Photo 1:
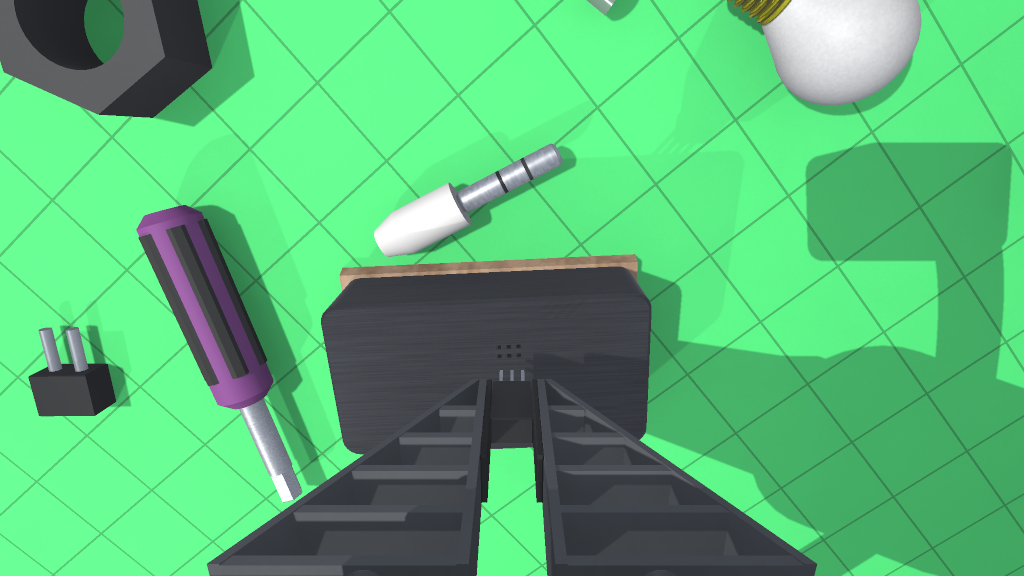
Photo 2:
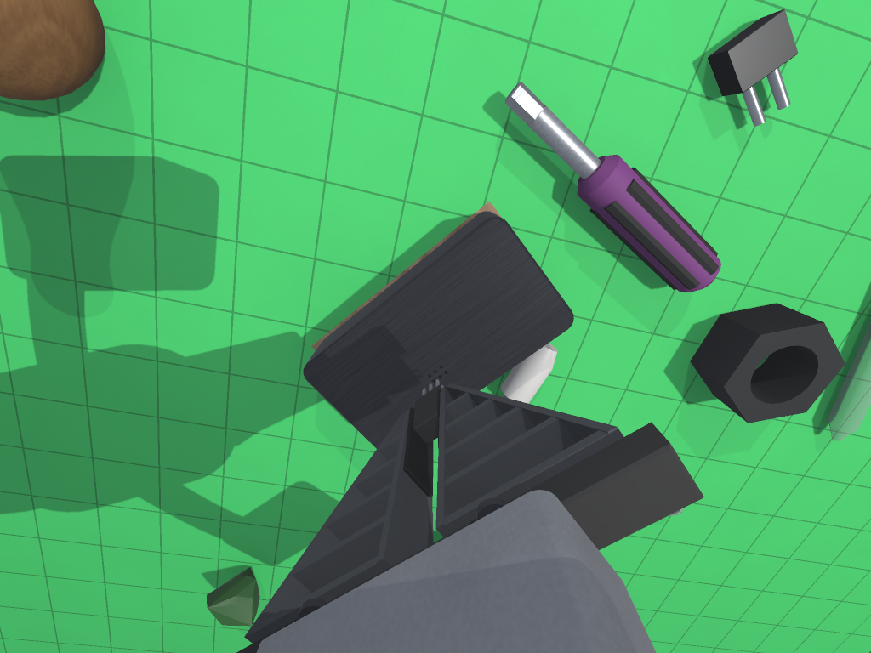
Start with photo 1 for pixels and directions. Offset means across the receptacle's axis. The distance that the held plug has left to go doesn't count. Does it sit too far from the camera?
Yes.
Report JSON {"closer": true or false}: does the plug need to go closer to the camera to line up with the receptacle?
{"closer": true}
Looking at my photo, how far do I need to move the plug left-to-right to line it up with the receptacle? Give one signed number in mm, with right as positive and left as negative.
-0.7 mm
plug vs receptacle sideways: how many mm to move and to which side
0.7 mm, left
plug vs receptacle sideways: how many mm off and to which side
0.7 mm, right
